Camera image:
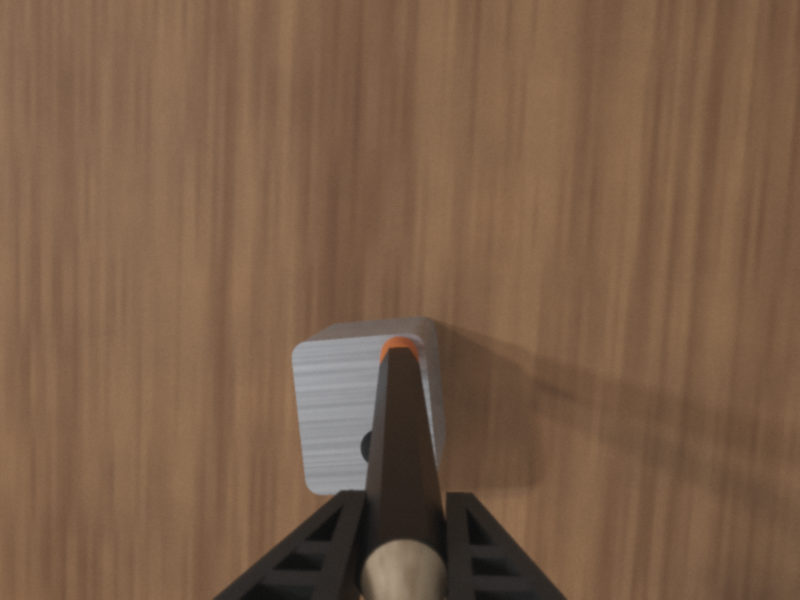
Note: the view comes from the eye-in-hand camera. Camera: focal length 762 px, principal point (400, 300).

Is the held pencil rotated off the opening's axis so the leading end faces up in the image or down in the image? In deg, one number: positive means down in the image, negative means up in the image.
-1

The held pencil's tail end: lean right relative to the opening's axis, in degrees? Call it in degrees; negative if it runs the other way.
7

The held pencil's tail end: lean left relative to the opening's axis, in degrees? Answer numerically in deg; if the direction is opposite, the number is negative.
-7

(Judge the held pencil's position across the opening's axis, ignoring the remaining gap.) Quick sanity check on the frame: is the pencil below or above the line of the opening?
Above

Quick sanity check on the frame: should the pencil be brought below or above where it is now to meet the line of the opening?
Below

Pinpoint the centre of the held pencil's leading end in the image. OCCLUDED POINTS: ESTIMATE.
(399, 353)

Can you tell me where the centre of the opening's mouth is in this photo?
(380, 448)

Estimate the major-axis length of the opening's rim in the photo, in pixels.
40 px

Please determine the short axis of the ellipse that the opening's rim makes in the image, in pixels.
39 px

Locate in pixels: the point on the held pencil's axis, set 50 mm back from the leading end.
(400, 403)

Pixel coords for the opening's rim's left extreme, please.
(360, 447)

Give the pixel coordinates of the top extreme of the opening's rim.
(380, 428)

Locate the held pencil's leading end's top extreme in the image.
(399, 339)

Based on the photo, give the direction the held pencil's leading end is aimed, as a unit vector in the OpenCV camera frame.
[0.00, -0.10, 0.99]

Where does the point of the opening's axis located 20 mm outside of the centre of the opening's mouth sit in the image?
(366, 474)

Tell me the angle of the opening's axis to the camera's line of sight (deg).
18 degrees

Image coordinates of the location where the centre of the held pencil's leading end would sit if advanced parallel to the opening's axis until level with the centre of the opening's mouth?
(399, 353)

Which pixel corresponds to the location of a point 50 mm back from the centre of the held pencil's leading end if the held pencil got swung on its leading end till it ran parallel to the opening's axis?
(364, 400)

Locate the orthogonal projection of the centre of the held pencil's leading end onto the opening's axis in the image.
(379, 449)

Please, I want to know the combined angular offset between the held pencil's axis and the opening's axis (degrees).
7 degrees
